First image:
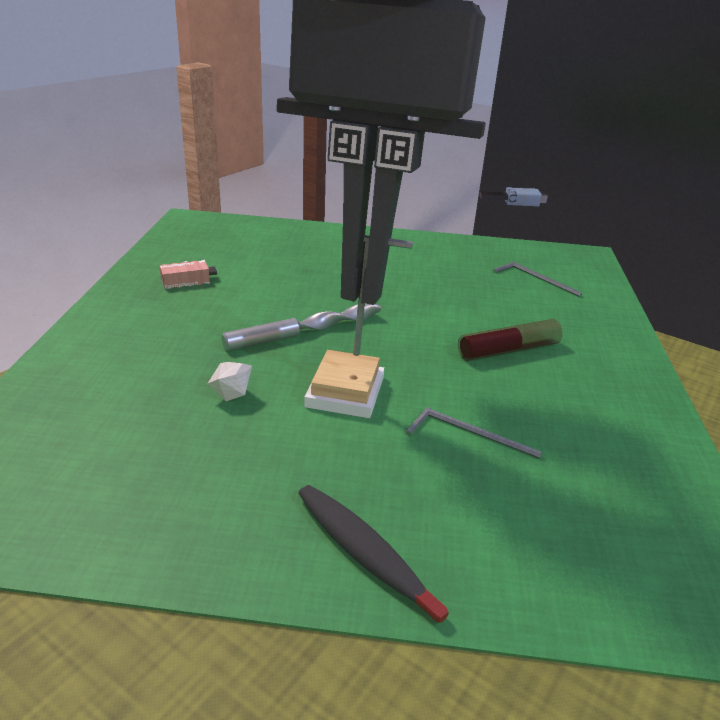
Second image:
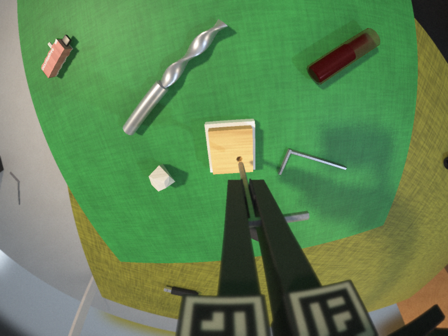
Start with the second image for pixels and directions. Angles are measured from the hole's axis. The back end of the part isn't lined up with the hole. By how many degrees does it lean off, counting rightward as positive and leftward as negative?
+1.6°
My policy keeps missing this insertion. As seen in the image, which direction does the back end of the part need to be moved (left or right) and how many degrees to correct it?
Left, 1.6 degrees
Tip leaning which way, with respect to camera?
Away from the camera.
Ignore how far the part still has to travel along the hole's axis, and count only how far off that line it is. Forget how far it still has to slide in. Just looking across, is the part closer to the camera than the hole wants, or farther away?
closer
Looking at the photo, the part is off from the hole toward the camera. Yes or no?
Yes
